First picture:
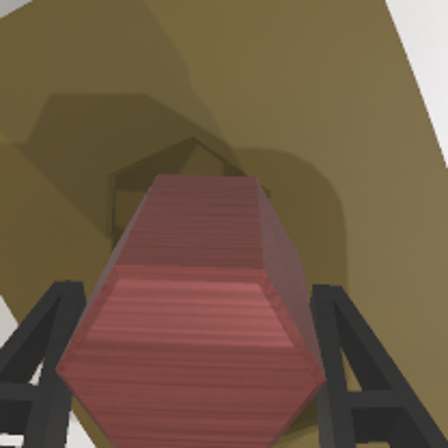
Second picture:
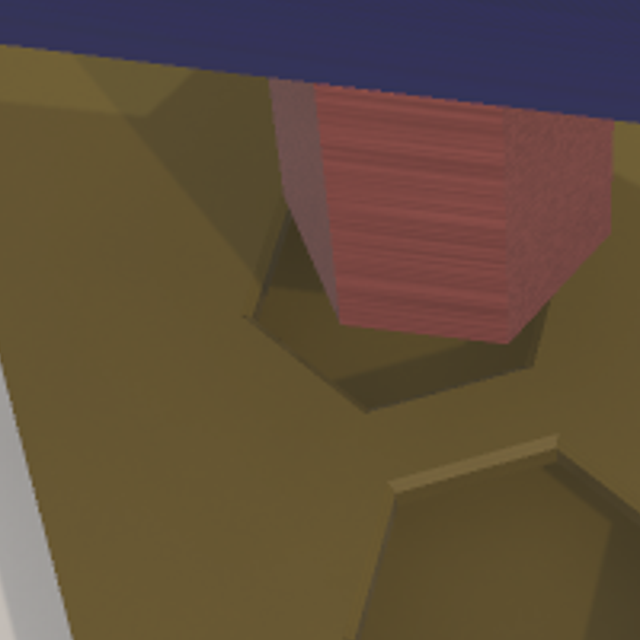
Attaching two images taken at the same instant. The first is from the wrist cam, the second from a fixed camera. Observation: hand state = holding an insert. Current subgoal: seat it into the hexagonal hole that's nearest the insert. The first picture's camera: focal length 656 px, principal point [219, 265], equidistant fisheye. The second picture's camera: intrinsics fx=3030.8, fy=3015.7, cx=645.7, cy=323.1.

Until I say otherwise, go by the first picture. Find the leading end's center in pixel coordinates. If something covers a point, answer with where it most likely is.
[206, 252]
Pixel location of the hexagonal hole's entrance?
[184, 227]
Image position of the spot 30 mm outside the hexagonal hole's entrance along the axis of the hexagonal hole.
[165, 290]
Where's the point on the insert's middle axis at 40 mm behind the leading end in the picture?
[189, 371]
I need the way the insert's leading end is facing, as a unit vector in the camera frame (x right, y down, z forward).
[0.03, -0.38, 0.92]
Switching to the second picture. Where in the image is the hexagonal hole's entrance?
[407, 270]
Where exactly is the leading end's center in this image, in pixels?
[447, 221]
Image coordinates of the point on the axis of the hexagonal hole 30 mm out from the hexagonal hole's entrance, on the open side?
[389, 99]
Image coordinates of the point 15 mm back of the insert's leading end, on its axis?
[442, 135]
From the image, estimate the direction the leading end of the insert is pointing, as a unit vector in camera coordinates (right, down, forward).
[-0.03, 0.53, 0.85]
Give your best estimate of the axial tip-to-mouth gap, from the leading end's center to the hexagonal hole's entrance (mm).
11 mm
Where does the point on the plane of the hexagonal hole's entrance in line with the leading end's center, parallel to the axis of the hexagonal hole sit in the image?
[452, 281]
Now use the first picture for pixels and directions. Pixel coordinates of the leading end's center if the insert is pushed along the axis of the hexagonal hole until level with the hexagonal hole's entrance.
[210, 232]
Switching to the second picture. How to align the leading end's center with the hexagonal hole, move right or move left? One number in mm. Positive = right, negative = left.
-5
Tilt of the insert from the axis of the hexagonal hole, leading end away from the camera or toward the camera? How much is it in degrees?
Away, 1 degree
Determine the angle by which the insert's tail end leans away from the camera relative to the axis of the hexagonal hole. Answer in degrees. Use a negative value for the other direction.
-1
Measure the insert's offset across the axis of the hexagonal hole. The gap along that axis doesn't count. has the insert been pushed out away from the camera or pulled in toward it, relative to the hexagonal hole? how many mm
pulled in toward the camera, 2 mm
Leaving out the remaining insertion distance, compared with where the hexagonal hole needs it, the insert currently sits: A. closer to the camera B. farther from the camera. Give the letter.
A
